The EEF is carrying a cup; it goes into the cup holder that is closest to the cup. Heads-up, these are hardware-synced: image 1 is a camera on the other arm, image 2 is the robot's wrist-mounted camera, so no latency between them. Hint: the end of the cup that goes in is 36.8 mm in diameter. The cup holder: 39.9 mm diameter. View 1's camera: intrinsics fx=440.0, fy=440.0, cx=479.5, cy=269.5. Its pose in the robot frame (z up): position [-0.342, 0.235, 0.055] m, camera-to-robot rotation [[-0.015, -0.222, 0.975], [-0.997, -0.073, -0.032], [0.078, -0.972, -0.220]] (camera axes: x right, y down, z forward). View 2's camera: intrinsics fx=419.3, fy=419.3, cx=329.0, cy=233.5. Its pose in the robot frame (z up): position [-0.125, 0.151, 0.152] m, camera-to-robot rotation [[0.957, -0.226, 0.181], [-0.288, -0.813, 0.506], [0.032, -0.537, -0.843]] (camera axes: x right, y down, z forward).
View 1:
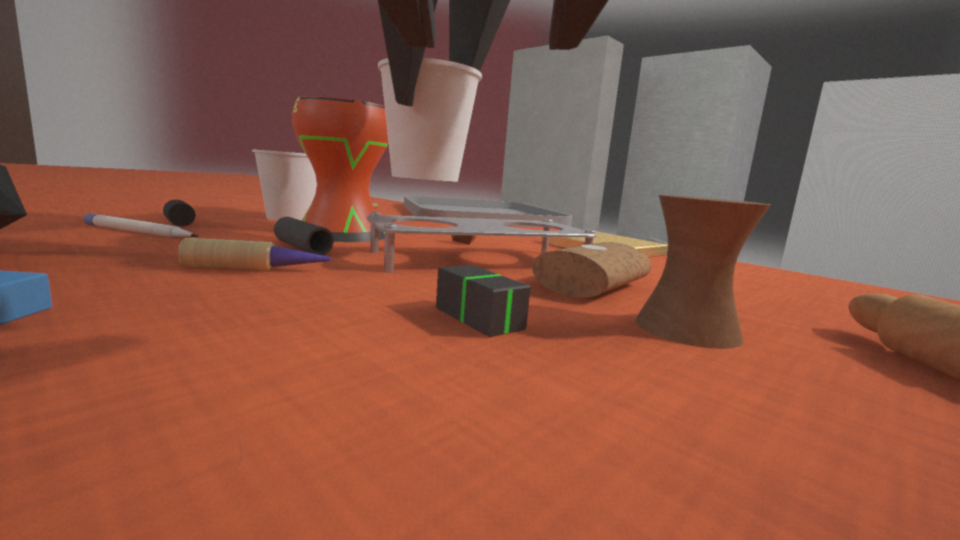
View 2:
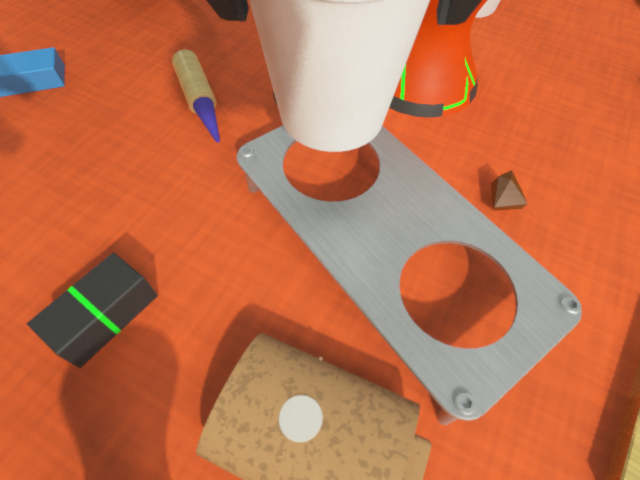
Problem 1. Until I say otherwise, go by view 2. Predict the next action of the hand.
It's lined up and straight, so guide it straight in.
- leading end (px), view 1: (425, 178)
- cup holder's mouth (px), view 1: (424, 222)
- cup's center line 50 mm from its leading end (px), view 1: (429, 84)
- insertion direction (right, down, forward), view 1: [-0.08, 0.97, 0.22]
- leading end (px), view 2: (332, 113)
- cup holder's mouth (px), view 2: (331, 162)
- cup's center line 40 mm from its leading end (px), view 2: (338, 2)
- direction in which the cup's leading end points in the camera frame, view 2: [-0.03, 0.54, 0.84]
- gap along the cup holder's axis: 25 mm
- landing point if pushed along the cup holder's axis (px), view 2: (330, 161)
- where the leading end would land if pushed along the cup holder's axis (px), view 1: (422, 222)
